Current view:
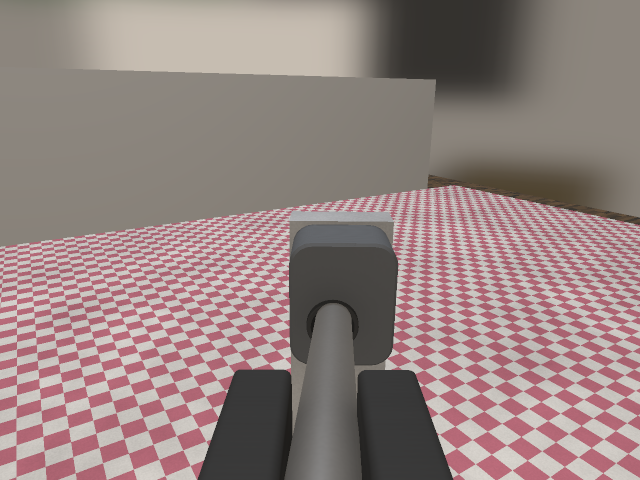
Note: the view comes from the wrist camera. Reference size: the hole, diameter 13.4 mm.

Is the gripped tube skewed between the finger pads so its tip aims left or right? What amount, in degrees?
2° right
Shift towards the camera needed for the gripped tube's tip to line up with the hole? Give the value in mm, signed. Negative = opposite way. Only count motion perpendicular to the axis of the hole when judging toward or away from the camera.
-3.7
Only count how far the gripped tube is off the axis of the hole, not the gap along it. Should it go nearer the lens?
No
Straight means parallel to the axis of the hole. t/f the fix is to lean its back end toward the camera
false
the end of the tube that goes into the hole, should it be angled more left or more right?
left
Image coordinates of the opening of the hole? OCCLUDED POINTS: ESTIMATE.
[332, 327]
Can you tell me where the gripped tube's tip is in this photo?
[333, 320]
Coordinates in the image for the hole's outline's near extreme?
[331, 307]
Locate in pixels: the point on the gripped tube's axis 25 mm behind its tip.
[331, 351]
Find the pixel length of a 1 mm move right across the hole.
3.3
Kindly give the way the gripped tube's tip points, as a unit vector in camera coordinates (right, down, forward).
[0.05, -0.12, 0.99]
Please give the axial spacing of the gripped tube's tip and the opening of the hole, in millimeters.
2.4
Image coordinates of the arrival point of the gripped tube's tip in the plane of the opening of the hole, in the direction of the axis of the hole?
[333, 316]
